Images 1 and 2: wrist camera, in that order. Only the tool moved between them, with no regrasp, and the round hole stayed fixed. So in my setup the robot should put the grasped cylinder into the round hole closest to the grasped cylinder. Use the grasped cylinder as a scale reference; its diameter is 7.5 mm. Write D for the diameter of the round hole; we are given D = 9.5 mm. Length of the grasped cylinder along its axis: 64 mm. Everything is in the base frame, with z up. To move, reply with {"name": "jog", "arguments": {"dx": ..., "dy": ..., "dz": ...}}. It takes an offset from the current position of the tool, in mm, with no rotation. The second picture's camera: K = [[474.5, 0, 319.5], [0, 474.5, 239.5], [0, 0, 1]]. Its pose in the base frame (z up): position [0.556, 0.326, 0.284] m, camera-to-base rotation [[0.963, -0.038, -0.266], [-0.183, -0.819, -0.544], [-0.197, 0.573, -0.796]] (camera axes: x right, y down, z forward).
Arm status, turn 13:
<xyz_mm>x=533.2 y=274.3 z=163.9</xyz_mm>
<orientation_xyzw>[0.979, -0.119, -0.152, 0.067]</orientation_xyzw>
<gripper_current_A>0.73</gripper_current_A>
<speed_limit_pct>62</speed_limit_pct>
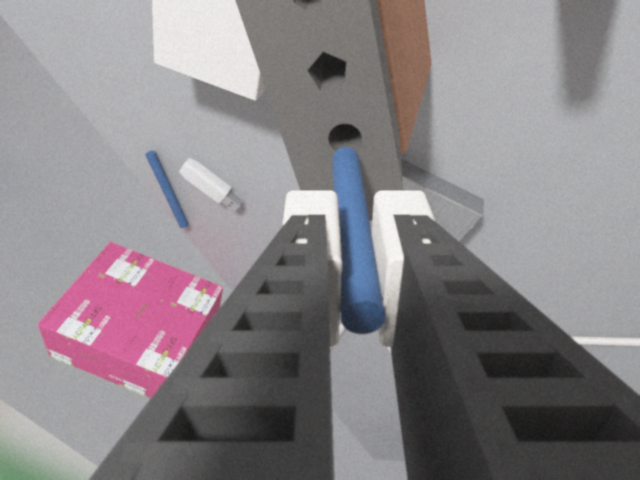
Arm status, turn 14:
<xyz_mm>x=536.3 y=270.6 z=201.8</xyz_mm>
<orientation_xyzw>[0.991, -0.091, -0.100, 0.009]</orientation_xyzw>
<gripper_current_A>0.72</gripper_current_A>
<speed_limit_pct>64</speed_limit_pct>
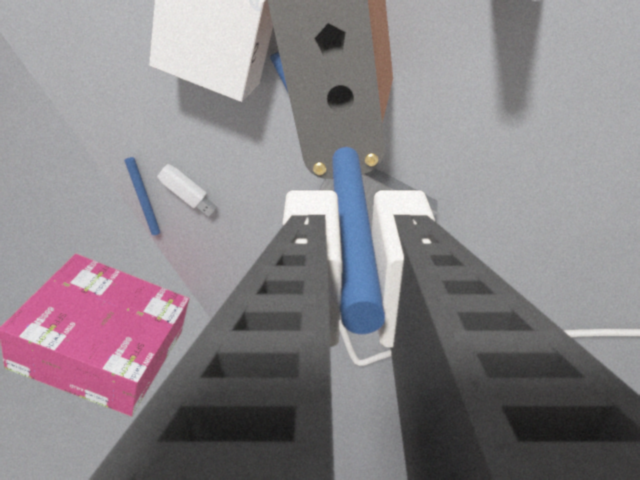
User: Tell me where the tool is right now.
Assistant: x=536.3 y=270.6 z=201.8

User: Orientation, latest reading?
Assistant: [0.991, -0.091, -0.100, 0.009]

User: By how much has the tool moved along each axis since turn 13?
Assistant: x=3.1 y=-3.7 z=37.9

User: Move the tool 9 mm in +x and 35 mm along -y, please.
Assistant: {"name": "jog", "arguments": {"dx": 9.0, "dy": -35.0, "dz": 0.0}}

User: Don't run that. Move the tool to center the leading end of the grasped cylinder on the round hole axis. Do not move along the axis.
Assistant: {"name": "jog", "arguments": {"dx": 0.7, "dy": 4.7, "dz": -0.1}}
